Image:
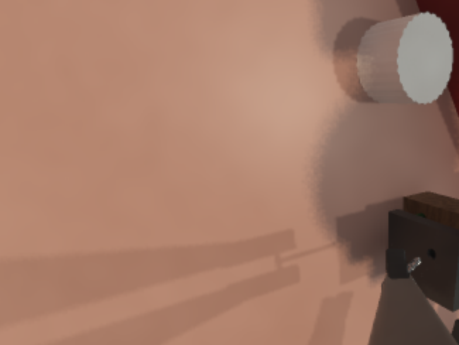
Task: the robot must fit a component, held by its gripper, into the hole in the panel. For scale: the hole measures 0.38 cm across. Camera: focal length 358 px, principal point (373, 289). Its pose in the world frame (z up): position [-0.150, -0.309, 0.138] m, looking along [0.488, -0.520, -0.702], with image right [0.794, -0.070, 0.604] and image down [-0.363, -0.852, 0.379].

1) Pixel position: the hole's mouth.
(431, 254)
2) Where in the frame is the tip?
(417, 260)
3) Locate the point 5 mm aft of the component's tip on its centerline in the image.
(413, 264)
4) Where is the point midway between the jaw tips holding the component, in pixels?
(394, 279)
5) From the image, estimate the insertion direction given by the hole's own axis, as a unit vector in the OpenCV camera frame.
[0.80, -0.31, 0.52]
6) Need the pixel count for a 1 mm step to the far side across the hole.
1.6
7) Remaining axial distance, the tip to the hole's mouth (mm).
7.6 mm
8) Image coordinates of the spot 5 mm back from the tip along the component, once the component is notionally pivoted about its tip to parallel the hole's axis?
(409, 263)
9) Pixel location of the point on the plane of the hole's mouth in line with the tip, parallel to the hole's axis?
(430, 255)
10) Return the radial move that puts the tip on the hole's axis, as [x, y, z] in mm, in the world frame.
[0.0, 0.8, 0.5]
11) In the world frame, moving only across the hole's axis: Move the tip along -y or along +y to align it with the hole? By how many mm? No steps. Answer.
+y, 0.8 mm
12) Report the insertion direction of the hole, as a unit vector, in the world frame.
[1.00, -0.06, 0.00]
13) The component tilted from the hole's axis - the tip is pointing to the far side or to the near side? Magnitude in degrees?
Far side, 21 degrees
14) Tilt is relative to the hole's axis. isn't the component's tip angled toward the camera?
no
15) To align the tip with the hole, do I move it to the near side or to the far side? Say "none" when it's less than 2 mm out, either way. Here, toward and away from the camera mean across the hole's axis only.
none
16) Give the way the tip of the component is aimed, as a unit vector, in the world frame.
[0.91, -0.05, -0.41]
